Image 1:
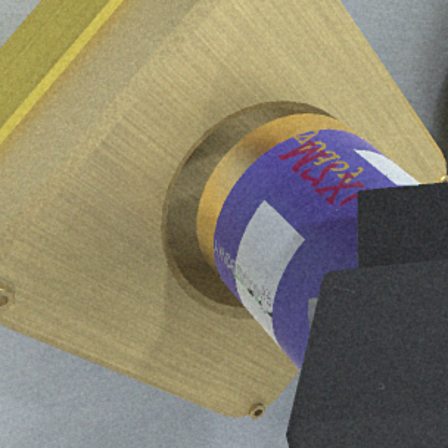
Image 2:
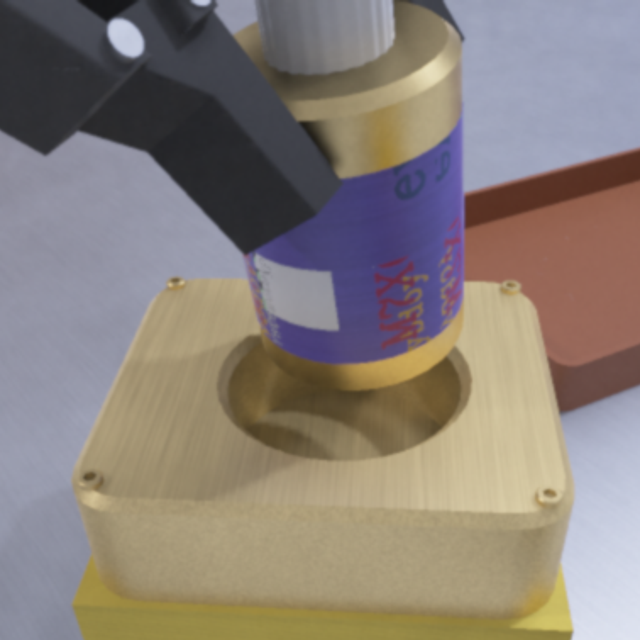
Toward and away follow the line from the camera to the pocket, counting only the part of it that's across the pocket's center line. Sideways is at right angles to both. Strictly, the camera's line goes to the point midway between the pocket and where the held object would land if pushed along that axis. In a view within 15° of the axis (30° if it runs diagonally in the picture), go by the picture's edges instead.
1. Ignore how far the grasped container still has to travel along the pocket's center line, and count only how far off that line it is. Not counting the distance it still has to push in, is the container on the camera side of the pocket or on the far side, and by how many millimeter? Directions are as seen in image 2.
On the far side, 7 mm.
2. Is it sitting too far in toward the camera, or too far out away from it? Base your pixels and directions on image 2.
Too far out away from it
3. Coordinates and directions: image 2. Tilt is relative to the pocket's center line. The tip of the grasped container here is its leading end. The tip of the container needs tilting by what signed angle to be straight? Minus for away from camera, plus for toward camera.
+7.0°
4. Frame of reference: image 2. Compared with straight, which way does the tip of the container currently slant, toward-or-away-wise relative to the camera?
Away from the camera
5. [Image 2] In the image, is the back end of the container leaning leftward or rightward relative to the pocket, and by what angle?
Leftward, 5.3°
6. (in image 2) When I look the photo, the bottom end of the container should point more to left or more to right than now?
left
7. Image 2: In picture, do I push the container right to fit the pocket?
No
